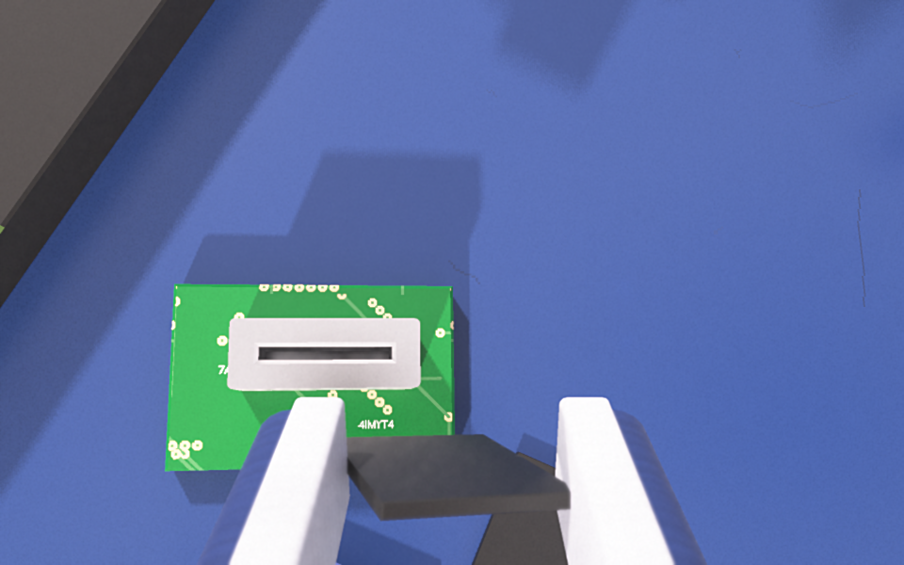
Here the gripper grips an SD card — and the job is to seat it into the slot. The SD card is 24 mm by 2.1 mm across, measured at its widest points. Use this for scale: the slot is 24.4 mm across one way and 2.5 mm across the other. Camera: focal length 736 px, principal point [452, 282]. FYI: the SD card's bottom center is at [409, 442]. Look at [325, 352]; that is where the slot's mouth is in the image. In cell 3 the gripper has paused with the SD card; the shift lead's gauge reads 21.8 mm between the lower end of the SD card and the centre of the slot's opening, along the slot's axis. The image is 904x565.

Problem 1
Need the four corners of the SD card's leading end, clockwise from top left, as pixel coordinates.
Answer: [332, 437], [482, 433], [482, 447], [331, 451]

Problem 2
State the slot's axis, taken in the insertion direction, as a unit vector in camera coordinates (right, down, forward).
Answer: [-0.13, 0.17, 0.98]

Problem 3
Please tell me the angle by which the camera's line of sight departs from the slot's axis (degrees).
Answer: 4.6°

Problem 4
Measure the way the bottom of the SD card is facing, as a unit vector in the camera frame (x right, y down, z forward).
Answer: [-0.32, -0.02, 0.95]

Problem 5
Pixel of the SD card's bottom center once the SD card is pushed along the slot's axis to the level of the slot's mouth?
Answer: [400, 436]

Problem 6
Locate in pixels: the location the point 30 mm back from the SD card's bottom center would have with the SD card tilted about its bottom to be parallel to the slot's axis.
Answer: [429, 454]

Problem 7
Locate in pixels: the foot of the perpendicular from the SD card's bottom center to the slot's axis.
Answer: [321, 342]

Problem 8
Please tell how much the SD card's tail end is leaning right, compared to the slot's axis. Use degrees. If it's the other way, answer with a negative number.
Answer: 11.3

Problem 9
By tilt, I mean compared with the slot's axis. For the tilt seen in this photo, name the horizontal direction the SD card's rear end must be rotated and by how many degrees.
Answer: Left, 11.3°

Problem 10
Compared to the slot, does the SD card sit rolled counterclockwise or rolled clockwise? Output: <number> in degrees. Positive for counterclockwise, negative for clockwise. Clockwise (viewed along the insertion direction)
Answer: -1.2

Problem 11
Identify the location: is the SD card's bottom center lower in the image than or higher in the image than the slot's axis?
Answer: lower

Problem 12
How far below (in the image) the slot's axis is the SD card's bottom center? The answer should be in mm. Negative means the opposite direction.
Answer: 15.2

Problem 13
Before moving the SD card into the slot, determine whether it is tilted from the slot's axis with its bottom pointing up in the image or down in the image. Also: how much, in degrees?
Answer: up, 10.2°

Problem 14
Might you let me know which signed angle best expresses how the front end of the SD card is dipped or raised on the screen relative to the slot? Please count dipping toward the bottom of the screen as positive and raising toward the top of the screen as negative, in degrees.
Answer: -10.2°
